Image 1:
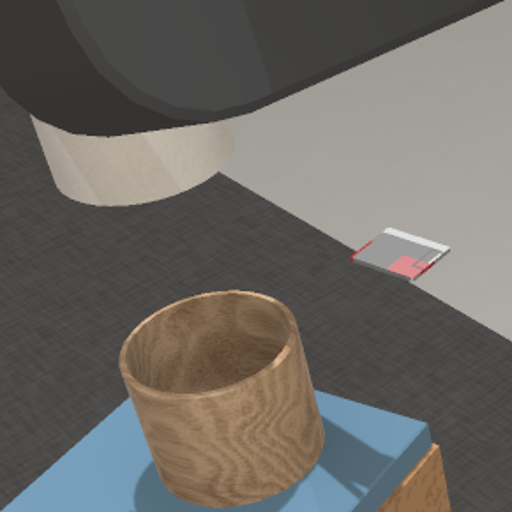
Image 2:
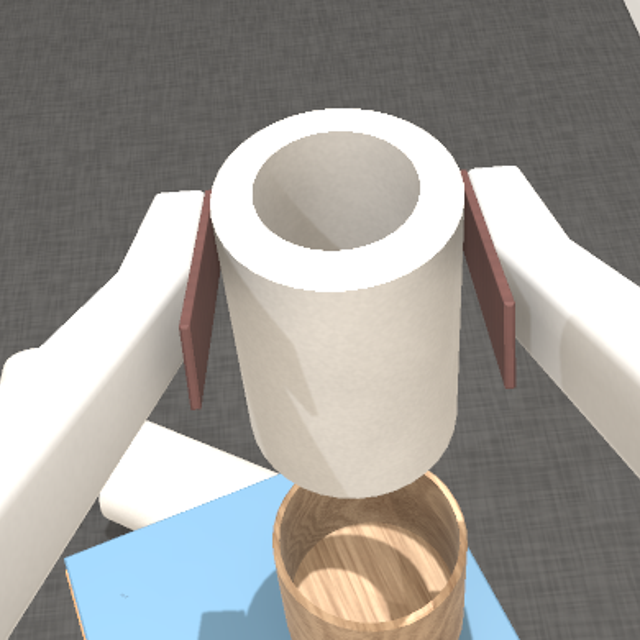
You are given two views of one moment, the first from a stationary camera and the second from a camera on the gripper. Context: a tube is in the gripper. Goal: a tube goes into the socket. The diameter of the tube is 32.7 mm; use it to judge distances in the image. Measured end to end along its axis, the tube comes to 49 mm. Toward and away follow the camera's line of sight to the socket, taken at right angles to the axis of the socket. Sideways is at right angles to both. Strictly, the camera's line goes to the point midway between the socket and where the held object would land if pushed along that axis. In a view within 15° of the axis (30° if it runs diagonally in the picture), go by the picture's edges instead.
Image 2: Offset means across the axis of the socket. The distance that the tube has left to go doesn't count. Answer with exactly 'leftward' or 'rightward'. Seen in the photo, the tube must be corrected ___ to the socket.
rightward
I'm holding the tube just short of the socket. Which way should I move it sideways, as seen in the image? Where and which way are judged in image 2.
Right.
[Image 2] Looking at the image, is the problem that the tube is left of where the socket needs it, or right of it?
It's left of it.
